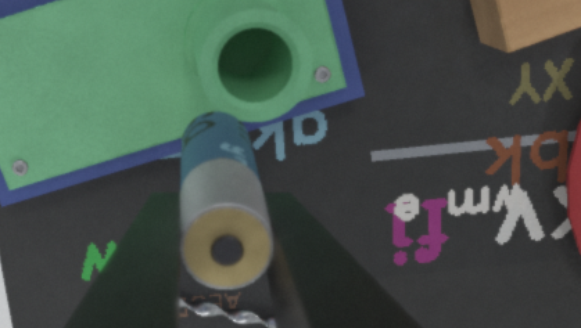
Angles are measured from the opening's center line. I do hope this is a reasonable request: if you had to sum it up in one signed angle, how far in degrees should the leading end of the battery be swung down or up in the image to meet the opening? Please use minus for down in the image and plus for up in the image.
-3°
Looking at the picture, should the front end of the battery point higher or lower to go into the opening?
lower
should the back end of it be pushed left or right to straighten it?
right
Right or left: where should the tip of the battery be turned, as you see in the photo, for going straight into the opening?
left
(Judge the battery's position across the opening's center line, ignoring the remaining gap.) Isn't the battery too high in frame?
No
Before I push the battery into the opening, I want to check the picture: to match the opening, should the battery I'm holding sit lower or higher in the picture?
higher
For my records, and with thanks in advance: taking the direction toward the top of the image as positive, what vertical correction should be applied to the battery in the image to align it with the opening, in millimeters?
+15.9 mm
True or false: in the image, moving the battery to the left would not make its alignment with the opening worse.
False
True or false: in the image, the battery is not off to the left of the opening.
False
